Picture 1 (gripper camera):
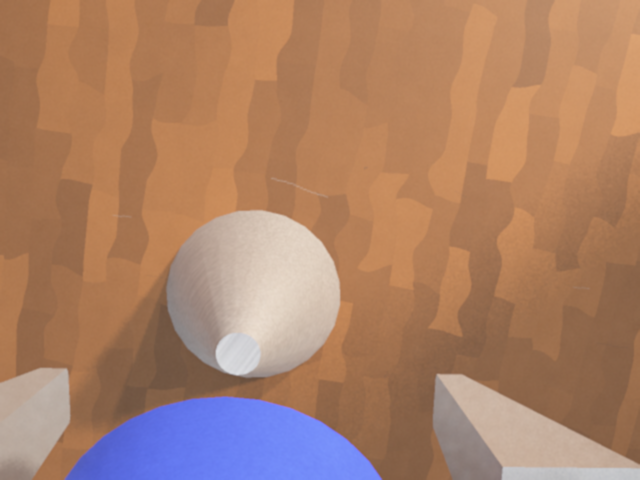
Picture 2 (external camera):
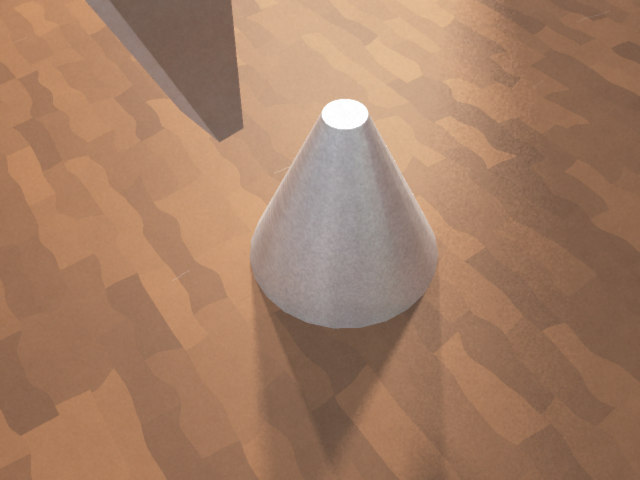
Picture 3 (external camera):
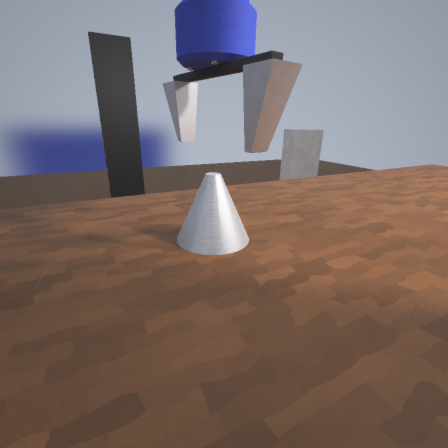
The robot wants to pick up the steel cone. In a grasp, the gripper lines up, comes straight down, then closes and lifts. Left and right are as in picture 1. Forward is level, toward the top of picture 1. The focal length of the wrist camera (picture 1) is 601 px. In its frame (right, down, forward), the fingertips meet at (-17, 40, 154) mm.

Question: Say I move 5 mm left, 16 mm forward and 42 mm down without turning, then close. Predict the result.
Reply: It slips out of the fingers as they lift.

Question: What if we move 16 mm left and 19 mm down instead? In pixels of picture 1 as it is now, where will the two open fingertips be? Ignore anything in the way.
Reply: (38, 365) and (365, 370)

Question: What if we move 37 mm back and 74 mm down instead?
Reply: (148, 399) and (389, 403)

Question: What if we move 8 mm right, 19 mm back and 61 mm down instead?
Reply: (159, 369) and (417, 373)

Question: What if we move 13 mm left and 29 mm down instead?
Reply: (62, 352) and (372, 357)
